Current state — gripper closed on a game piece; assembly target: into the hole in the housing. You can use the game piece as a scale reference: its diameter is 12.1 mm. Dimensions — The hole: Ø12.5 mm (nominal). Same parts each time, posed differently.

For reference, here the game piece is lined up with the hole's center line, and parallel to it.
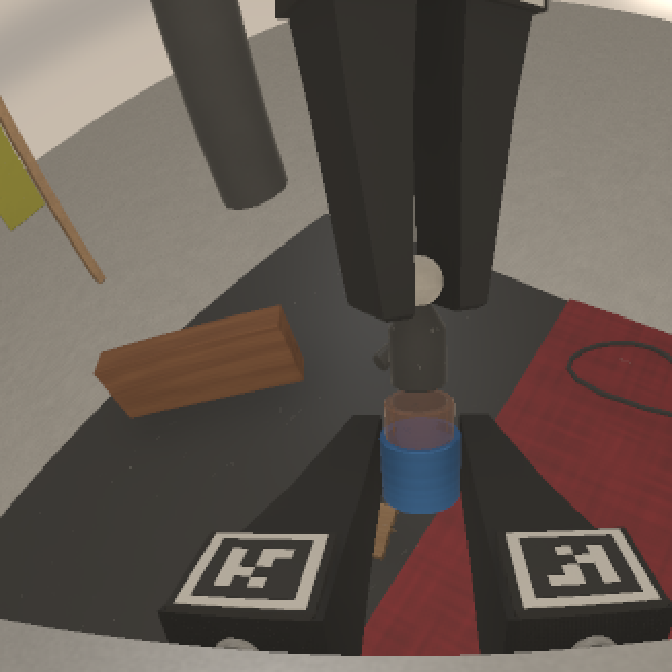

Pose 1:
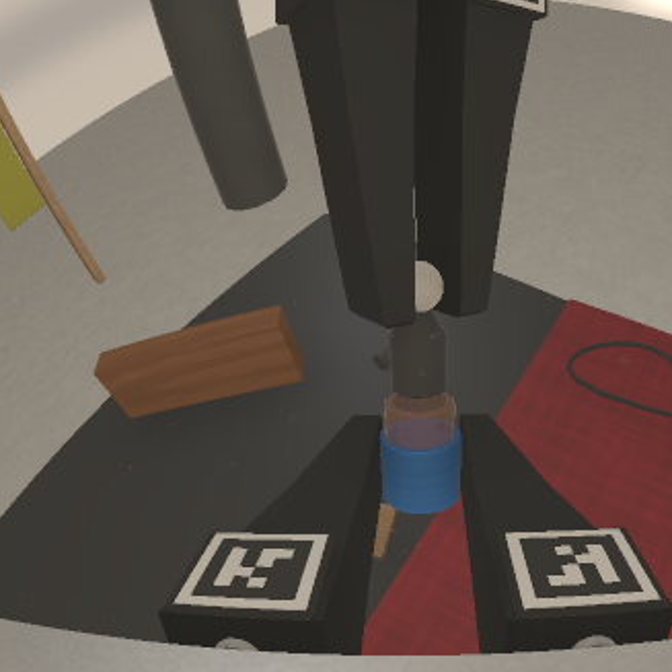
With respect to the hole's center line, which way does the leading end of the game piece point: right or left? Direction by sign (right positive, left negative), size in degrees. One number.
0
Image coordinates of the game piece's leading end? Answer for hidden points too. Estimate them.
x=419, y=388

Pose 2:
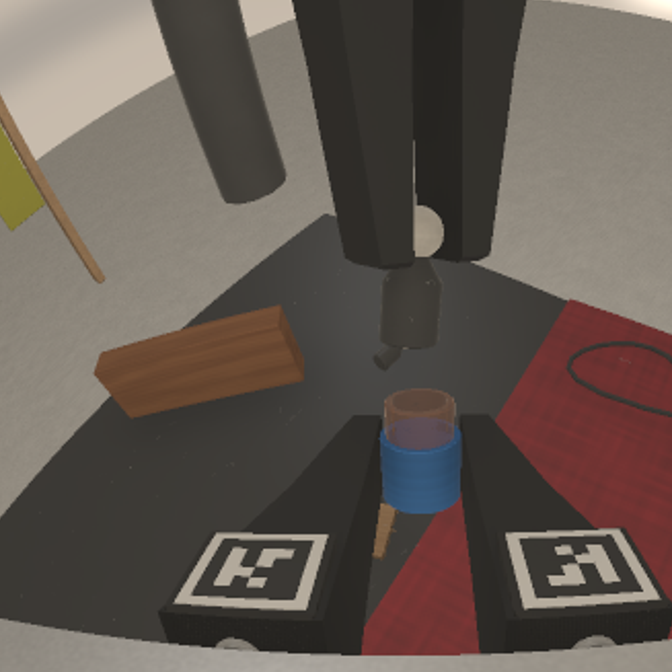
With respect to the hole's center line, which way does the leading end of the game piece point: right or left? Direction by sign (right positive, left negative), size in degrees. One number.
-5
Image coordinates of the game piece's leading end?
x=408, y=342

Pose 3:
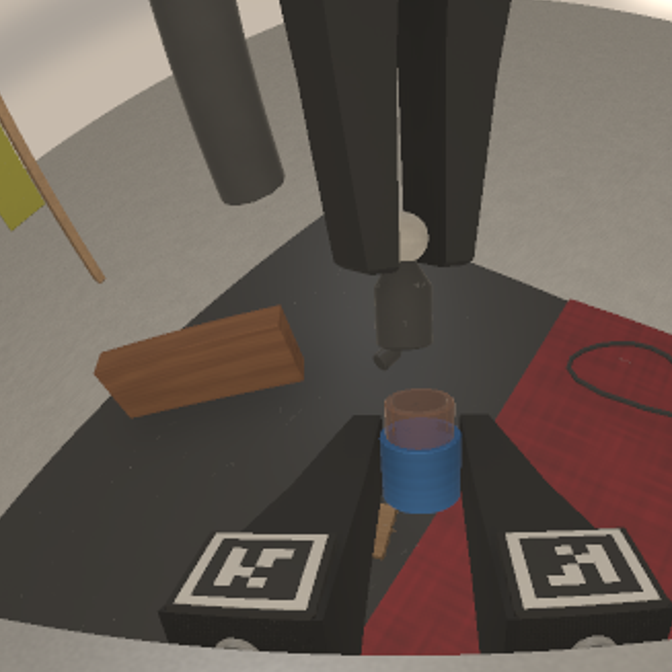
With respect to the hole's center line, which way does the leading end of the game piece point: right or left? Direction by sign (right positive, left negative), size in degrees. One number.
0
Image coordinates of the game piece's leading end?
x=404, y=343

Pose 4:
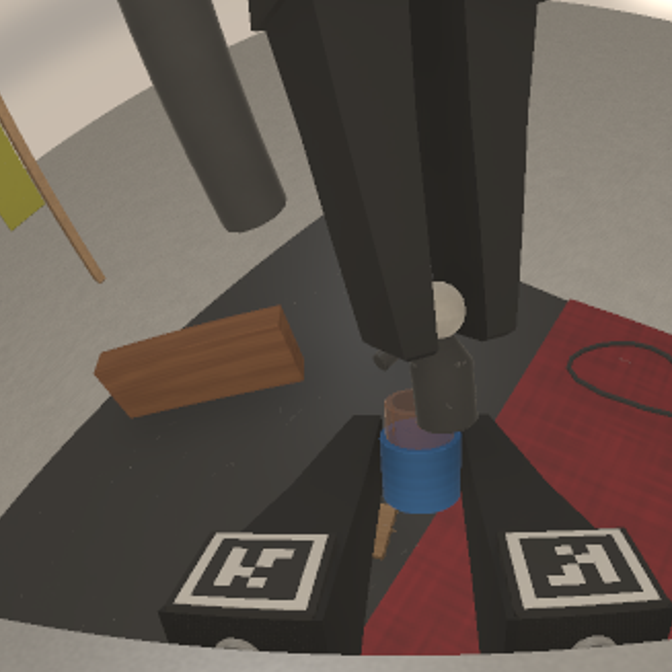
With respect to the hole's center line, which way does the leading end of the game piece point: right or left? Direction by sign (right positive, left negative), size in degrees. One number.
5
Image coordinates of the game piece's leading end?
x=447, y=421

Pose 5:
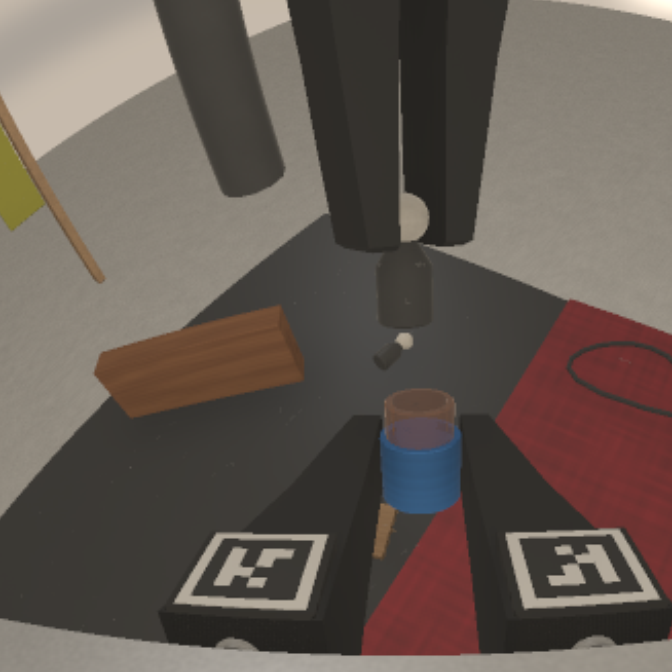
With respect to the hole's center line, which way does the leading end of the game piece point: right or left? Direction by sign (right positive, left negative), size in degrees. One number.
0
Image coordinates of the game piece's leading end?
x=405, y=322

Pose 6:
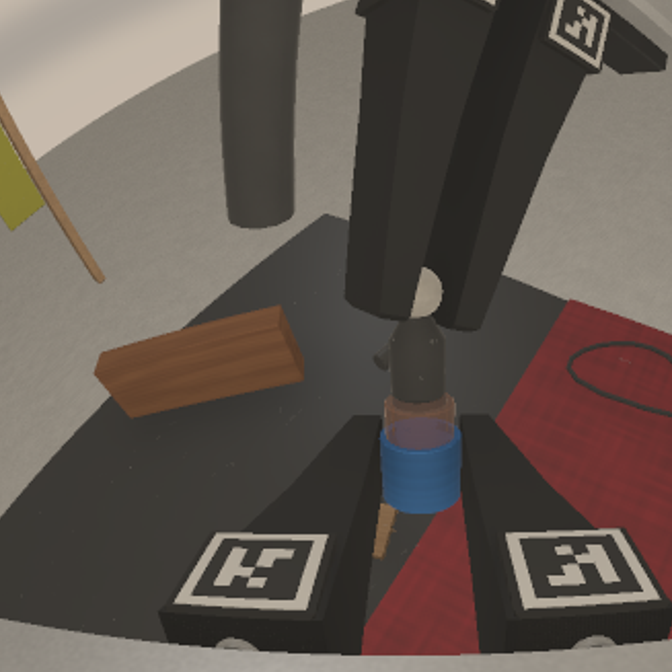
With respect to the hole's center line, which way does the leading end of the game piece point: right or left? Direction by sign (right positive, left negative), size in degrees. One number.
0
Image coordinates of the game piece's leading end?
x=418, y=393

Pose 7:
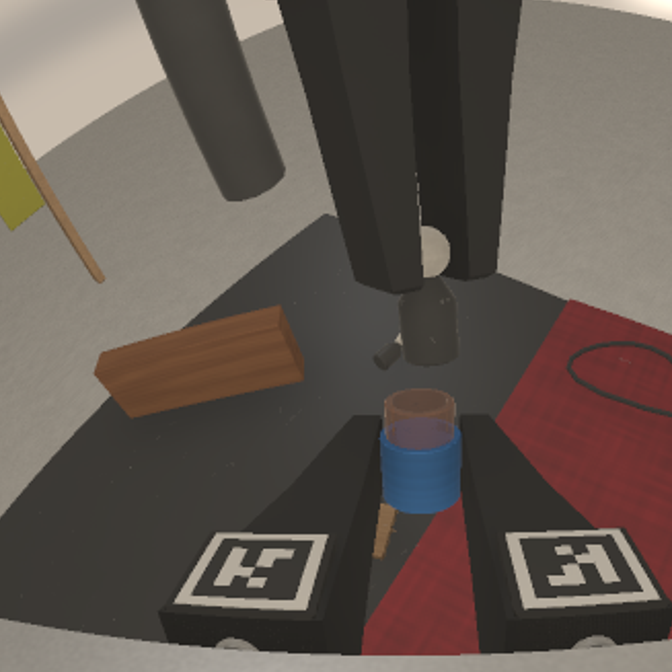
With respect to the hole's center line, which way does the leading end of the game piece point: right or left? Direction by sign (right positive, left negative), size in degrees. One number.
3
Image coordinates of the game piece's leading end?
x=431, y=357
